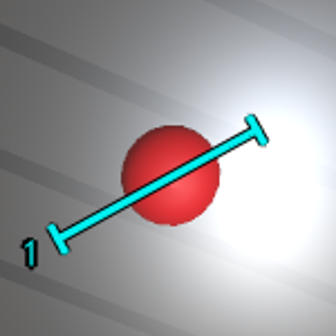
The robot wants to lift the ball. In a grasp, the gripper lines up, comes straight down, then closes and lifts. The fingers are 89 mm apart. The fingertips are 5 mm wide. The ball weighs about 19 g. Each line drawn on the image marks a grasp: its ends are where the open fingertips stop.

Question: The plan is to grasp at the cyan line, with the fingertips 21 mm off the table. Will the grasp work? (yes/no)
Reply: yes
